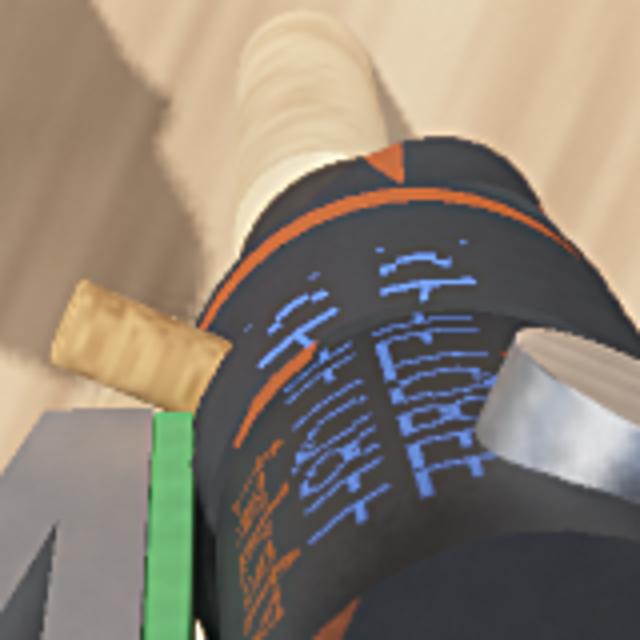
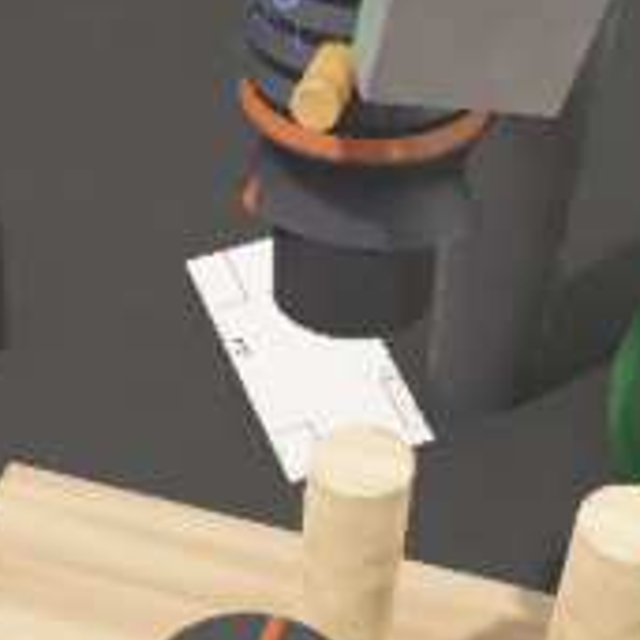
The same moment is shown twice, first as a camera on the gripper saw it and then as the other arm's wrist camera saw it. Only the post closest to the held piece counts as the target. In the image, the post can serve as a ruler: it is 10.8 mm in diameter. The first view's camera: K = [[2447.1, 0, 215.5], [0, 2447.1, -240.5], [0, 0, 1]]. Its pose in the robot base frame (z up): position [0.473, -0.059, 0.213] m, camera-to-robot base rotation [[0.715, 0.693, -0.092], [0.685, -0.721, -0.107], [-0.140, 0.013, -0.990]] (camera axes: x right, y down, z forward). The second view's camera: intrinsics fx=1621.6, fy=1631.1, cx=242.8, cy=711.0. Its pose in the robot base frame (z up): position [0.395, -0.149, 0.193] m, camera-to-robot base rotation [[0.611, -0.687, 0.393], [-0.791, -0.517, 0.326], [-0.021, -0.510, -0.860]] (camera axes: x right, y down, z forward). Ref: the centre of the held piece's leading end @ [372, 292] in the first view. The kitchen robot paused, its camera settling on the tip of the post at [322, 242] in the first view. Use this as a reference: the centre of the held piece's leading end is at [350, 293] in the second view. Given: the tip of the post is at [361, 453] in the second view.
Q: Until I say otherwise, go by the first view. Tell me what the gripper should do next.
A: Tilt the held piece's back end 2° to the left, pivoting on its leading end. Shift the held piece 0.0021 m to the left and 0.0022 m toward the bottom of the picture. Then slide it straight on.
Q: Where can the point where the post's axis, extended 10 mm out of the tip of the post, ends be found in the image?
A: [327, 289]
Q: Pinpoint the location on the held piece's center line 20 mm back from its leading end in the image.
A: [413, 418]
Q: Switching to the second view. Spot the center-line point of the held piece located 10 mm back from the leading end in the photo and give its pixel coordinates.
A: [357, 196]
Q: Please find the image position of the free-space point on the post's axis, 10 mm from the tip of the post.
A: [370, 375]
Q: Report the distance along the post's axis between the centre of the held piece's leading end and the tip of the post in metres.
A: 0.0180 m
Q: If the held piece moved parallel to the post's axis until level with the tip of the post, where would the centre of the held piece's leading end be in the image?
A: [337, 440]
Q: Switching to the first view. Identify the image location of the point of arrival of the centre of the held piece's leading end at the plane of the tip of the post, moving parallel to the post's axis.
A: [357, 207]
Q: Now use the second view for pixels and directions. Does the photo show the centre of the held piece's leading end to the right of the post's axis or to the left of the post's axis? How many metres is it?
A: 0.0026 m left
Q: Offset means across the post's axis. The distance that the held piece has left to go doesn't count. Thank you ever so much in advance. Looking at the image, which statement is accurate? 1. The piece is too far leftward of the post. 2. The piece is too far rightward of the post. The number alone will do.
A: 1
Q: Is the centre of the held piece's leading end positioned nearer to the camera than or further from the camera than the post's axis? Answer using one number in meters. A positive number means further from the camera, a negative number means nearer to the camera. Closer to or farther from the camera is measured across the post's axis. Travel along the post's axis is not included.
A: 0.0016
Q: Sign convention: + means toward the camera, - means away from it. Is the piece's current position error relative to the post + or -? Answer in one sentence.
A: The error is -.
